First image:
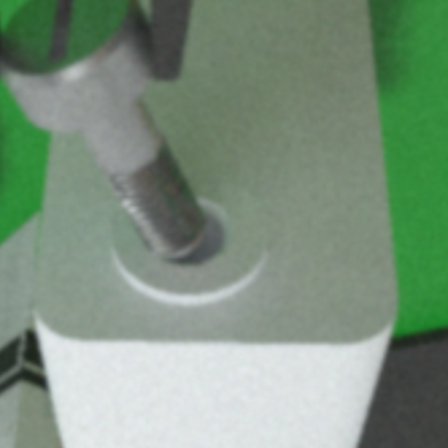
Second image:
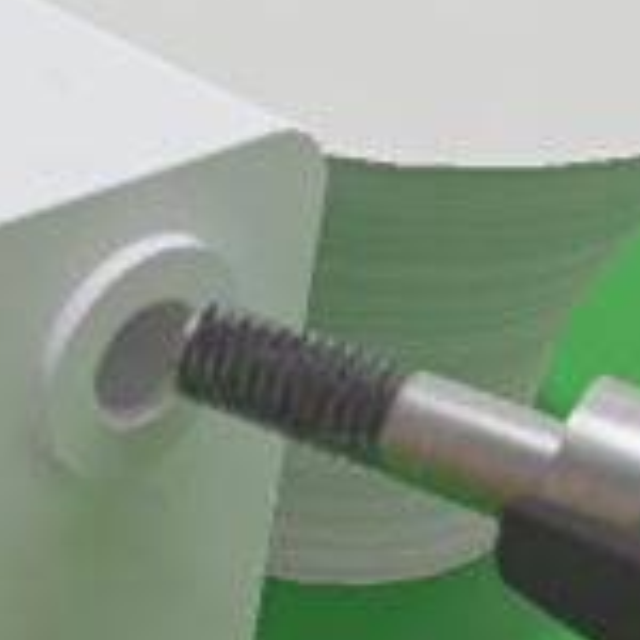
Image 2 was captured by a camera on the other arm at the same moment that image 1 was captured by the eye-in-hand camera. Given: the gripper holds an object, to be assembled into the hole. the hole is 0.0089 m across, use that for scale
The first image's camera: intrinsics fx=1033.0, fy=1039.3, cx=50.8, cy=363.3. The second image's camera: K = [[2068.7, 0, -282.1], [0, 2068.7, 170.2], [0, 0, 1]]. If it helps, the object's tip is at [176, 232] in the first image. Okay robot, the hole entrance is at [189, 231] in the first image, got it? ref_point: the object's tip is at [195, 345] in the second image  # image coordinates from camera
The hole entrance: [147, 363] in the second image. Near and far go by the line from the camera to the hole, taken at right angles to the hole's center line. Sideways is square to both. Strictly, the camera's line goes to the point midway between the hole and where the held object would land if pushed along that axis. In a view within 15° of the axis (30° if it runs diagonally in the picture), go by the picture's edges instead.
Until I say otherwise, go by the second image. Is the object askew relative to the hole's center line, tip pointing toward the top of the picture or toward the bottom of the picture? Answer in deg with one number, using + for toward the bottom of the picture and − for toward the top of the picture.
+11

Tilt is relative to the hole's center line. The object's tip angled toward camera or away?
toward
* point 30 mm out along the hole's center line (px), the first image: [190, 40]
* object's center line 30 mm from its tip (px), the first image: [75, 48]
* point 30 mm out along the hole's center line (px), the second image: [481, 579]
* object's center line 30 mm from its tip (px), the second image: [618, 504]
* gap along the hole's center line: 3.0 mm
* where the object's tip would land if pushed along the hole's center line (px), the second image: [166, 327]
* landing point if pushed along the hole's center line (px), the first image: [176, 248]
